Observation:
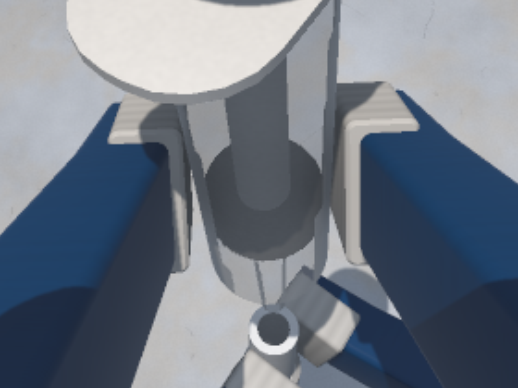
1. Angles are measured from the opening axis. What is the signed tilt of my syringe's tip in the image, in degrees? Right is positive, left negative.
3°
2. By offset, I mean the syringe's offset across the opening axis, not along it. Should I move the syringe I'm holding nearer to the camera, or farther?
I should move it nearer.
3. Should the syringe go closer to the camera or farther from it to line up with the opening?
Closer
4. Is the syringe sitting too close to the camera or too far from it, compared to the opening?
Too far
